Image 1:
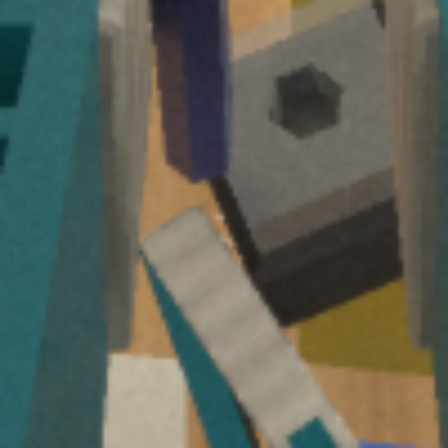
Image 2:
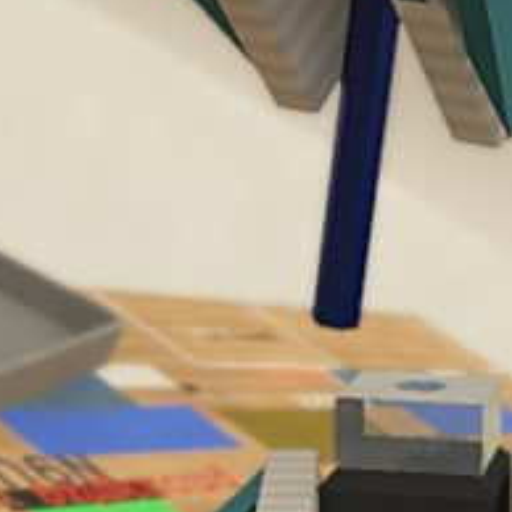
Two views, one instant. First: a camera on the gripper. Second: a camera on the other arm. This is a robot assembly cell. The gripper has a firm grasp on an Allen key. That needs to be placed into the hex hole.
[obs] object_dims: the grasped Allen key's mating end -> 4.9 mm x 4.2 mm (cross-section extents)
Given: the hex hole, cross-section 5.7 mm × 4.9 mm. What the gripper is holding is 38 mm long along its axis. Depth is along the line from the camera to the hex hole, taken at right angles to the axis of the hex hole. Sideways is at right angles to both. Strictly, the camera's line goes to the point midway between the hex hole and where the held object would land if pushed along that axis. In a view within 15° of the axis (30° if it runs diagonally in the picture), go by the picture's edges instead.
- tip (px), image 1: [199, 151]
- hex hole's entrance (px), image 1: [305, 101]
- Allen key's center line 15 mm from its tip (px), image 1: [193, 66]
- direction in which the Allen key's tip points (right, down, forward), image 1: [0.02, 0.48, 0.88]
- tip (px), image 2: [334, 326]
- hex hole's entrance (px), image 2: [421, 386]
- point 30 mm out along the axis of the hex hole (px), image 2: [425, 68]
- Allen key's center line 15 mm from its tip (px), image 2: [355, 169]
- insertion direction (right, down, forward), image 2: [-0.01, 0.97, 0.25]
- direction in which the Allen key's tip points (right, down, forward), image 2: [-0.14, 0.95, 0.27]
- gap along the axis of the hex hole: 6.0 mm
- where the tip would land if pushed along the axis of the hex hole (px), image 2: [334, 387]
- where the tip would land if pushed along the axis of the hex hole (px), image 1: [212, 177]
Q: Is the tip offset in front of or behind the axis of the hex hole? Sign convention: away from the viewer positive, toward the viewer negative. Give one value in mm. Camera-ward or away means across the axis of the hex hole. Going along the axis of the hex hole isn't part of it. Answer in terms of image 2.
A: -0.7
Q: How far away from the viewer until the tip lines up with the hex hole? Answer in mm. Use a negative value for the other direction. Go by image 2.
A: 0.7
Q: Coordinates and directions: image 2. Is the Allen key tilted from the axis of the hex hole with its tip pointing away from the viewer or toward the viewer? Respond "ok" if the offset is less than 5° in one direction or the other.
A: ok
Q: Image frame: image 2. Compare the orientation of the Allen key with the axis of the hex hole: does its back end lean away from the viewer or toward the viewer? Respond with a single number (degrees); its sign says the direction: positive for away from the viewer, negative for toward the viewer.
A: -1
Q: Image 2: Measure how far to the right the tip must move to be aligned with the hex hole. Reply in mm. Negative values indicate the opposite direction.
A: 8.4
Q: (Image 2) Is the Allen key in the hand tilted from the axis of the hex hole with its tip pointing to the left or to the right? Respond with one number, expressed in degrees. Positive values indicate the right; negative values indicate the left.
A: -7
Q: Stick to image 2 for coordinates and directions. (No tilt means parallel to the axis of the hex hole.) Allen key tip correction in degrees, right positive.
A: 7
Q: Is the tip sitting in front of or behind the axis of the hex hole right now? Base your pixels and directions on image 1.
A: in front
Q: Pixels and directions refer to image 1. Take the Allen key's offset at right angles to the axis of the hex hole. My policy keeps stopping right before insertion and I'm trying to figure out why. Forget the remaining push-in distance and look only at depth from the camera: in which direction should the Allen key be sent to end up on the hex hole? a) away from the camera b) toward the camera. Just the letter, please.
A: a
